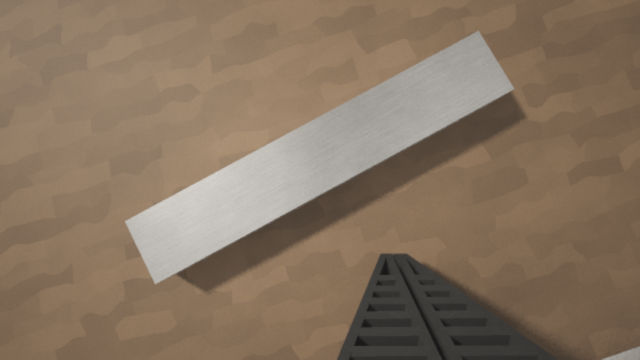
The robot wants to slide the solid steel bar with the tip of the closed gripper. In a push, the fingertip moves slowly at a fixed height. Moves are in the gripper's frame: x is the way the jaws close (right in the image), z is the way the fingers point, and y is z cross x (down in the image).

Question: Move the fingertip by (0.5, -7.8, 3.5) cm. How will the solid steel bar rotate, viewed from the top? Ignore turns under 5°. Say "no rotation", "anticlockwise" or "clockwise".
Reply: anticlockwise

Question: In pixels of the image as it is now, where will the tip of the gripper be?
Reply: (397, 75)

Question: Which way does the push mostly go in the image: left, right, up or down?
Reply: up
